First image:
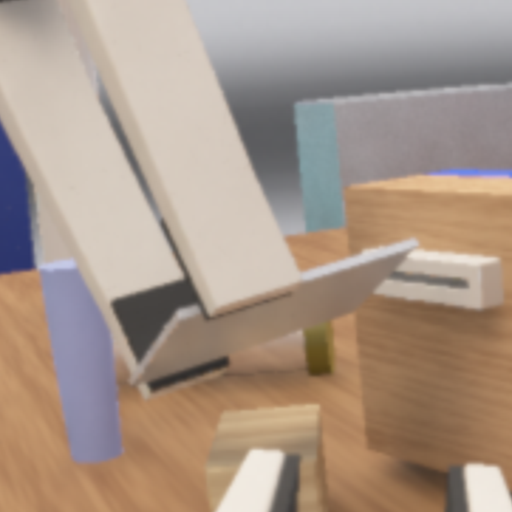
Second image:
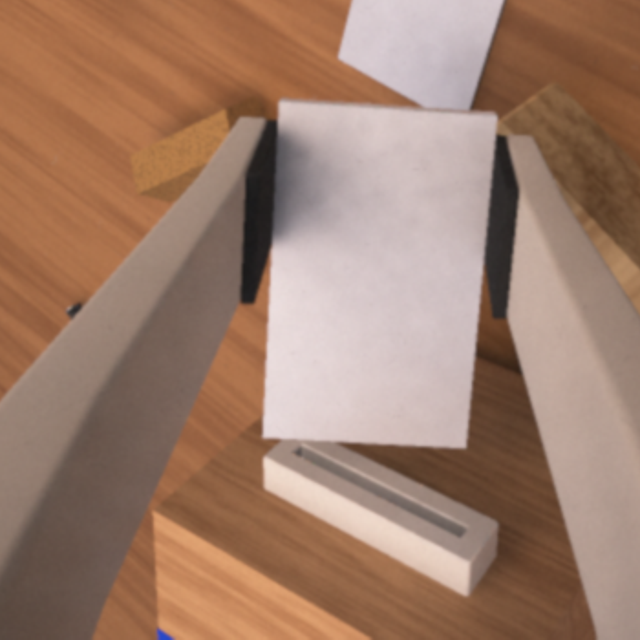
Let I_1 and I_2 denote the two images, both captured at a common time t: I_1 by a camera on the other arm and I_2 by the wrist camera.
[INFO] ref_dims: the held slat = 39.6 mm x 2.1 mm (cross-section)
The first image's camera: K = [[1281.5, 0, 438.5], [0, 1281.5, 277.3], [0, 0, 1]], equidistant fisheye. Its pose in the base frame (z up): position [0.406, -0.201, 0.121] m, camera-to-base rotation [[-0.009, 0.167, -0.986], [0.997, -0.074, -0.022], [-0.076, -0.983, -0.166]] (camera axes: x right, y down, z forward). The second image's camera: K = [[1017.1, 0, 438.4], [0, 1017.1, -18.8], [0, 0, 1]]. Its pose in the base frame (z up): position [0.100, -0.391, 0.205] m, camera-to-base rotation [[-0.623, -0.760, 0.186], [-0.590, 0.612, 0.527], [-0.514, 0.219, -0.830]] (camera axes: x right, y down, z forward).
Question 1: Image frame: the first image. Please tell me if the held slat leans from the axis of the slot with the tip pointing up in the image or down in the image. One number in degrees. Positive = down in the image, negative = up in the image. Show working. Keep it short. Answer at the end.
Tip at [382, 277]
50 mm back along its center line: [220, 329]
If it were straight, that would be at [217, 312]
The difference has a component of 17.6 px down in the image
At about 4.2 px/mm, that's 17.6 / 4.2 = 4.2 mm
Its tail end leans asin(4.2 / 50) = 5° that way, so its tip points up in the image
=> -5
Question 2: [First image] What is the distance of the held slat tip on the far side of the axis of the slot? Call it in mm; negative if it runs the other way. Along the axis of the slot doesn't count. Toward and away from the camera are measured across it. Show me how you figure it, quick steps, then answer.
The first image: tip at [382, 277], slot at [418, 279]
The second image: tip at [364, 440], slot at [376, 487]
Let g be the gap along the axis, d the offset away from the first image's camera, and s the offset downward in the first image
s ≈ -2.4 mm
In the first image it looks 8.9 mm out along the axis: 0.79 g + 0.62 d = 8.9
In the second image it looks -2.6 mm across the axis (right is positive): 0.93 d + 0.36 s = -2.6
Solving: g = 12.7 mm, d = -1.9 mm
=> -1.9
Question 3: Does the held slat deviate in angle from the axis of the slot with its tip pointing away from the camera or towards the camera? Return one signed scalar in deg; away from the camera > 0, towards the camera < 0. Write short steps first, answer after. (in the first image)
Tip at [382, 277]
50 mm back along its center line: [220, 329]
If it were straight, that would be at [217, 312]
The difference has a component of 1.5 px away from the camera
At about 2.03 px/mm, that's 1.5 / 2.03 = 0.7 mm
Its tail end leans asin(0.7 / 50) = 1° that way, so its tip points towards the camera
=> -1
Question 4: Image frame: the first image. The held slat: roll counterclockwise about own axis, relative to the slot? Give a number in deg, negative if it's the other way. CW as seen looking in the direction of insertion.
32
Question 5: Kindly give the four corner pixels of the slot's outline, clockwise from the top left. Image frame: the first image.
[371, 268], [467, 279], [468, 290], [372, 278]
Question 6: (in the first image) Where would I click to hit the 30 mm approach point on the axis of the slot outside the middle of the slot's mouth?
[326, 298]
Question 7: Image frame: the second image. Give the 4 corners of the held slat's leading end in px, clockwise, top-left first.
[264, 431], [465, 442], [465, 449], [262, 438]
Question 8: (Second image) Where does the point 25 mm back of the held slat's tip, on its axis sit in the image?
[373, 324]
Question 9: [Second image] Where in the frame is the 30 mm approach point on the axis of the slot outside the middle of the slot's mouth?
[380, 359]
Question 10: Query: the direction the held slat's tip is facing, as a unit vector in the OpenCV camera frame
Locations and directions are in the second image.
[-0.08, 0.98, 0.20]
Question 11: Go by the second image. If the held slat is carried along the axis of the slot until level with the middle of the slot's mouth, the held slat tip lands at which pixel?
[363, 493]
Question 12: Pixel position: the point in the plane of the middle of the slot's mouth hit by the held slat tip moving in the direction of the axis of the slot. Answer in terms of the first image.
[420, 269]
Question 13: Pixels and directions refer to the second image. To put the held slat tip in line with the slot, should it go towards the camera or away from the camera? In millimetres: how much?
1.5 mm away
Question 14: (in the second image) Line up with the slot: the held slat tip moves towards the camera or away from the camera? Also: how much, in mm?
1.5 mm away
